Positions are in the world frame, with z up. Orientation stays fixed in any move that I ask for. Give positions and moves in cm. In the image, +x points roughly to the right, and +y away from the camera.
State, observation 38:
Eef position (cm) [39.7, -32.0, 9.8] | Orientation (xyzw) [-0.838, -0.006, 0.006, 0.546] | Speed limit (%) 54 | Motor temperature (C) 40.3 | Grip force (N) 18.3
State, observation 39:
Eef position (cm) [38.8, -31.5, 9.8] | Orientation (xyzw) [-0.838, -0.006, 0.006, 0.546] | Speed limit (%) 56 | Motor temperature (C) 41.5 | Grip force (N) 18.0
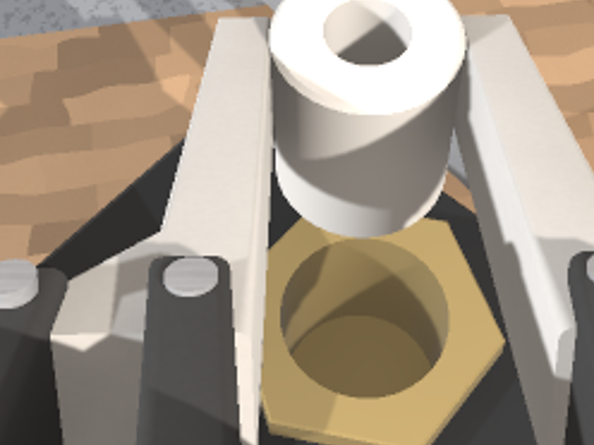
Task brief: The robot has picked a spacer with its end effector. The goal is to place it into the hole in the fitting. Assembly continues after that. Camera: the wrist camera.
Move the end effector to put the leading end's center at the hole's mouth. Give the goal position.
[38.9, -33.0, 7.9]
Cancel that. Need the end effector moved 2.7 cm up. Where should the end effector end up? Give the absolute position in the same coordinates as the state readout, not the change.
[38.8, -31.5, 12.5]
